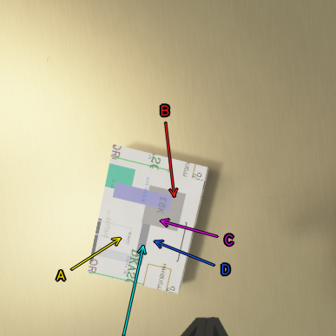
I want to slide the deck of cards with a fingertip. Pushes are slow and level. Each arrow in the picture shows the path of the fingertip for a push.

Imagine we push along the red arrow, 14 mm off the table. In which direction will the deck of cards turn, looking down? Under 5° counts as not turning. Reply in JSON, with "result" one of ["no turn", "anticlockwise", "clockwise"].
{"result": "clockwise"}
